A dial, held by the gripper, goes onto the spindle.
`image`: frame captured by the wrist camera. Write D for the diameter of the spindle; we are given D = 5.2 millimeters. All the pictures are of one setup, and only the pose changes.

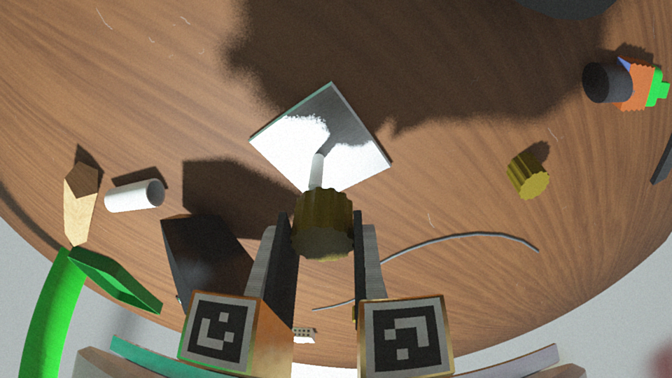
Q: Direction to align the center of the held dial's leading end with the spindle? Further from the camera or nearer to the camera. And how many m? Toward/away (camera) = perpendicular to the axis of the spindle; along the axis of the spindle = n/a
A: Further, 0.001 m

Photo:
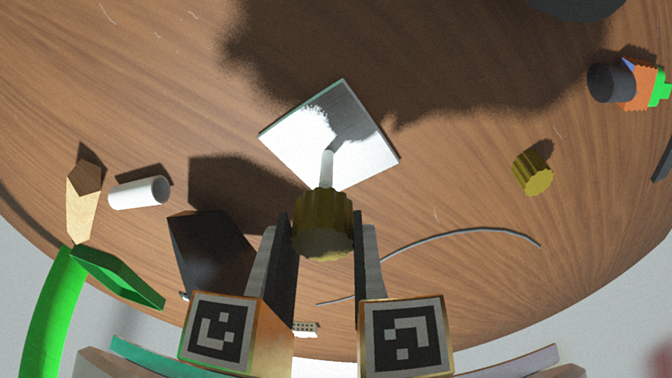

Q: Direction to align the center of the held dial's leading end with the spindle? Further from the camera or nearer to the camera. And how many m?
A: 0.000 m

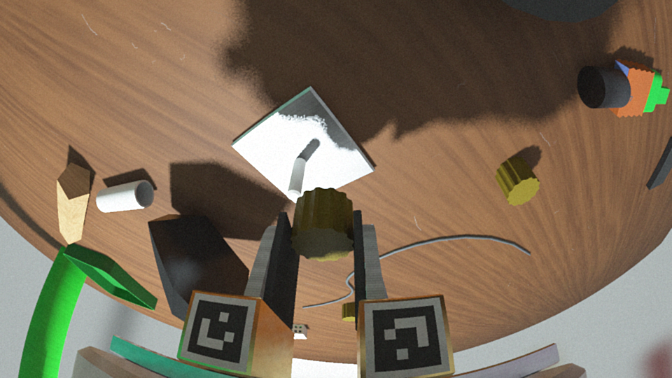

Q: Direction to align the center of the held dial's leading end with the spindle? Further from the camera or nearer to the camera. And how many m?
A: Further, 0.004 m

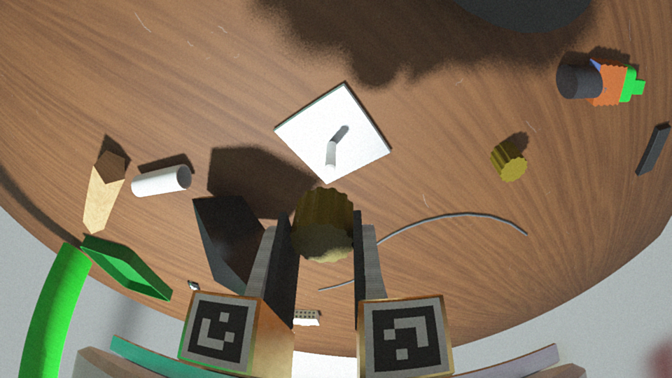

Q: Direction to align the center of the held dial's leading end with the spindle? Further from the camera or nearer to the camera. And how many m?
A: Further, 0.009 m

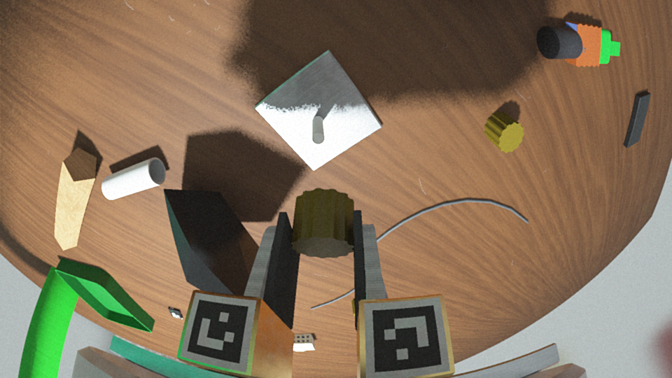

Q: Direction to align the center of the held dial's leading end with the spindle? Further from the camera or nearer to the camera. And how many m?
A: Nearer, 0.009 m

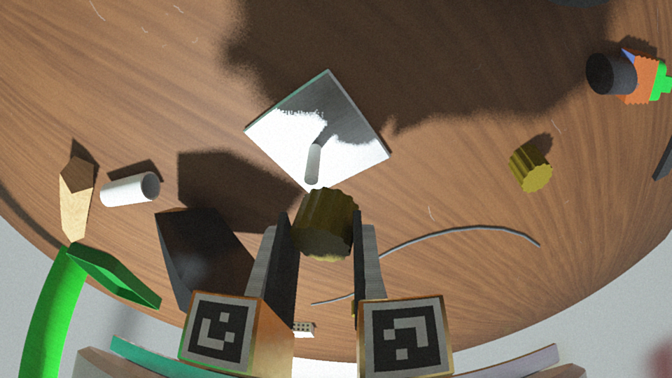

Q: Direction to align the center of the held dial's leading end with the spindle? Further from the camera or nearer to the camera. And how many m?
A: Nearer, 0.003 m

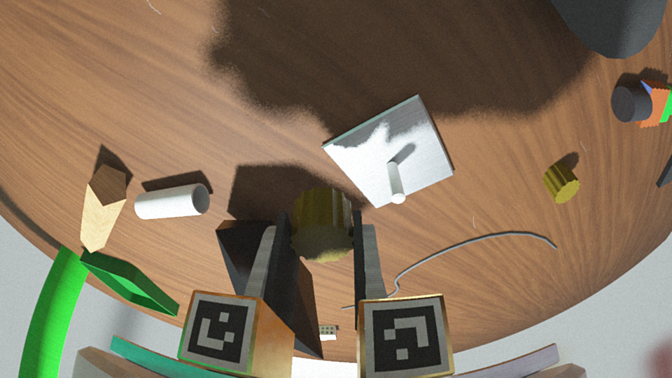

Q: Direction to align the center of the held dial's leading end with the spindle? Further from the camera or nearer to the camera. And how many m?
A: Further, 0.006 m
